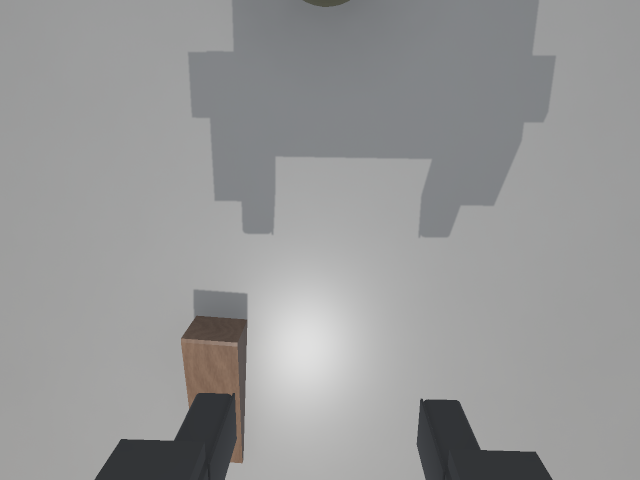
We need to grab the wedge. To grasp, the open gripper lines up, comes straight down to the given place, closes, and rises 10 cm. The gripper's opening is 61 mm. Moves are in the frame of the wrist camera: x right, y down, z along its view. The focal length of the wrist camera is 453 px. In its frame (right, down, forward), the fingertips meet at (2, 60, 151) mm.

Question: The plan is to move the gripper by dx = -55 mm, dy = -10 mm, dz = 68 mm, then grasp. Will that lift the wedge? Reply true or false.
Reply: true
